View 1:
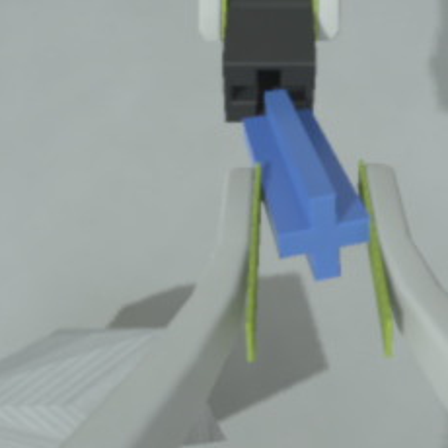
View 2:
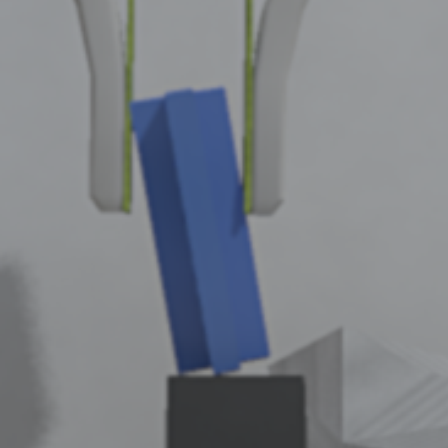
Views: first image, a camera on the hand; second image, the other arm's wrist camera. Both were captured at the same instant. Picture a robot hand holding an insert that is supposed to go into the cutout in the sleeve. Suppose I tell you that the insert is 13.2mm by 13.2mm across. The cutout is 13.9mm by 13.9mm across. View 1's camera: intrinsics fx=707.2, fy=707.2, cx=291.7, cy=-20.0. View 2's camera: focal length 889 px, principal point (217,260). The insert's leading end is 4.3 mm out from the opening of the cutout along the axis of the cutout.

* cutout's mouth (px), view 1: (269,95)
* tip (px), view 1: (276,122)
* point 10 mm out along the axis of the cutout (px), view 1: (268,137)
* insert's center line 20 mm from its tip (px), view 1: (298,174)
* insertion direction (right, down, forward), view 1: [-0.02, -0.65, 0.76]
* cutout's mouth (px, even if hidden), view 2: (234,389)
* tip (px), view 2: (223,364)
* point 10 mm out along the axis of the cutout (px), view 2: (234,319)
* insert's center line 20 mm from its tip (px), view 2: (198,224)
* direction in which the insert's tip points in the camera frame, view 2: [0.17, 0.98, 0.09]
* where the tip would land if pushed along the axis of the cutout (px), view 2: (223,394)
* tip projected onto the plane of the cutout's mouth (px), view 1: (276,104)
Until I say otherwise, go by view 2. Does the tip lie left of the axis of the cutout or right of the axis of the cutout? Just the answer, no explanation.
left
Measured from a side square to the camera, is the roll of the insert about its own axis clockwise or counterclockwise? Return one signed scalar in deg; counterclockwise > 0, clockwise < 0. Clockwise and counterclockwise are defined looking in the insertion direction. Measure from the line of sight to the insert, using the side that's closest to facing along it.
3.2
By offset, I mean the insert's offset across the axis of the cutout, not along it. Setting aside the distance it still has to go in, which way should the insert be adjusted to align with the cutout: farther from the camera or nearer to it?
Nearer
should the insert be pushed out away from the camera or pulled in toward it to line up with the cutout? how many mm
pulled in toward the camera, 3 mm
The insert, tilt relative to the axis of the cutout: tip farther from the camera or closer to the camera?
farther
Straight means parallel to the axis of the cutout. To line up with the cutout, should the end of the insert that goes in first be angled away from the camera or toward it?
toward
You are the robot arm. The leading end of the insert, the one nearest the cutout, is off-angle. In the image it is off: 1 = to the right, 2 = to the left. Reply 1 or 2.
1
